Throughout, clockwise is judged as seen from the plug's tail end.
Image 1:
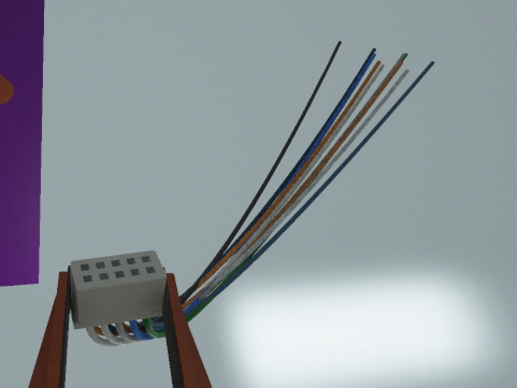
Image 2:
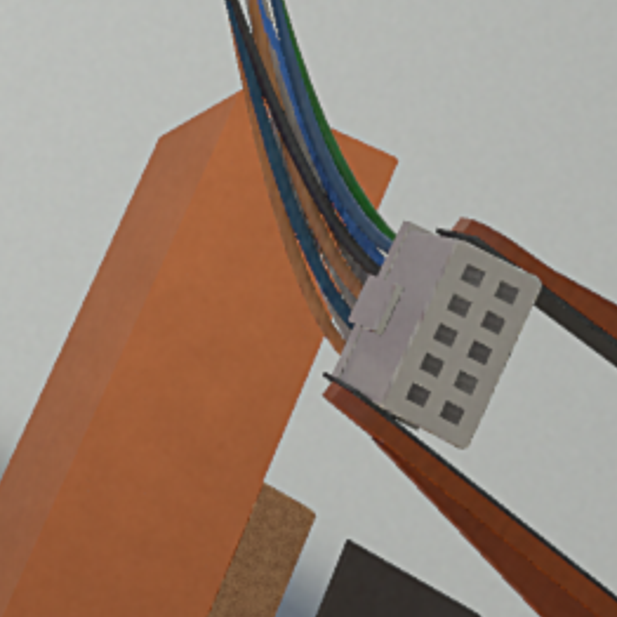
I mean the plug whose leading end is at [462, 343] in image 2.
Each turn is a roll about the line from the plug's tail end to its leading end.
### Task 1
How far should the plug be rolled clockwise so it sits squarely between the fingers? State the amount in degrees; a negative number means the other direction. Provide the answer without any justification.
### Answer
-12

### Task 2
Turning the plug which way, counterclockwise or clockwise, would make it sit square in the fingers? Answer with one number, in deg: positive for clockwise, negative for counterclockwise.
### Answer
-12

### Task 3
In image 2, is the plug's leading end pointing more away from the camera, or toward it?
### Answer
Toward
